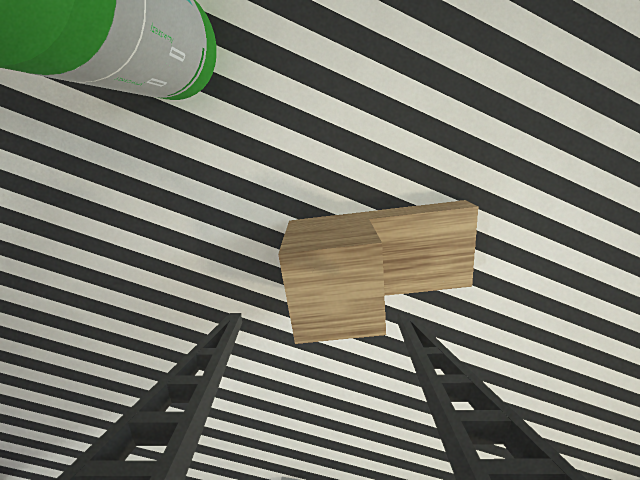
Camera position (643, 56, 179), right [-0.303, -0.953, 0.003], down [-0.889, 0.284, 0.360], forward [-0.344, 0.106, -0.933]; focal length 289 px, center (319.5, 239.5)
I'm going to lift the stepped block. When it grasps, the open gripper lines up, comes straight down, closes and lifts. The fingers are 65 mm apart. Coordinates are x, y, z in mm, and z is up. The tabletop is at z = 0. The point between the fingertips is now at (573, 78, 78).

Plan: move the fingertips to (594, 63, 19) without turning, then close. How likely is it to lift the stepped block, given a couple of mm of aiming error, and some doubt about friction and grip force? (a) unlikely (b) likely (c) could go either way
a
